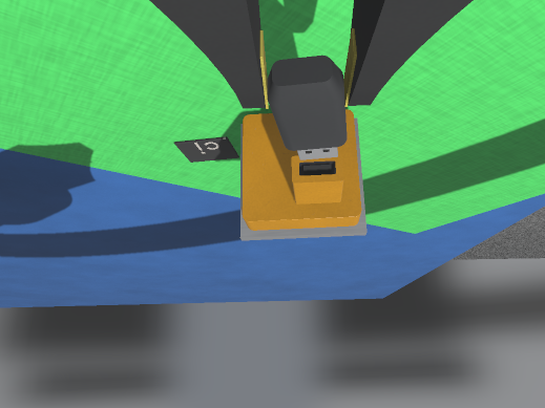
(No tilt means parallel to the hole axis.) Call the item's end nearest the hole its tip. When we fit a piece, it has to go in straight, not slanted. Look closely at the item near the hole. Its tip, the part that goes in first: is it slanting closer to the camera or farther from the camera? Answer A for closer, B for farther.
B
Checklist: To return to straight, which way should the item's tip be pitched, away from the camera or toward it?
The tip should be pitched 2° toward the camera.
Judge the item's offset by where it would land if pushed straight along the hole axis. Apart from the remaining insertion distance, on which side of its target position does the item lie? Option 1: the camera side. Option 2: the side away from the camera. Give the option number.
1
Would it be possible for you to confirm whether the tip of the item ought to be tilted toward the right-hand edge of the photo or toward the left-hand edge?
It ought to be tilted toward the left-hand edge.
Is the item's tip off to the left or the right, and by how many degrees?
The right, 5°
